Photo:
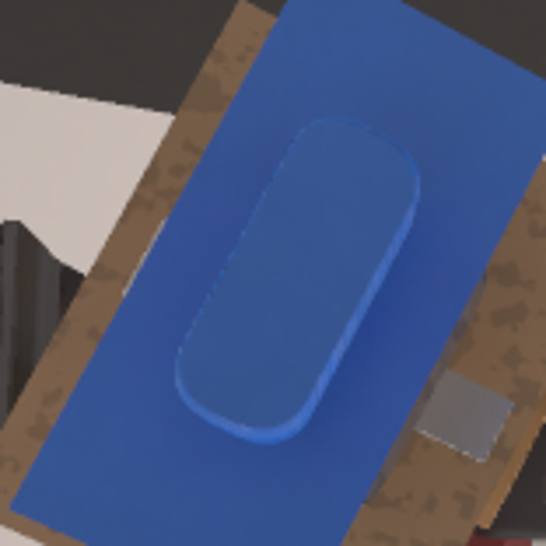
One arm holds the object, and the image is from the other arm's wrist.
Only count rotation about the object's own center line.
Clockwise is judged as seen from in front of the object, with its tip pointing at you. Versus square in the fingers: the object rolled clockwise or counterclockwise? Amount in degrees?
24° clockwise
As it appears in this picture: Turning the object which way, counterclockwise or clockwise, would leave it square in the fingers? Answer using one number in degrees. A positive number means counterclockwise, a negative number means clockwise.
24
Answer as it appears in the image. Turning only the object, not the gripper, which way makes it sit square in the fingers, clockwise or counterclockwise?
Counterclockwise
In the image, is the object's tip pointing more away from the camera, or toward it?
Toward
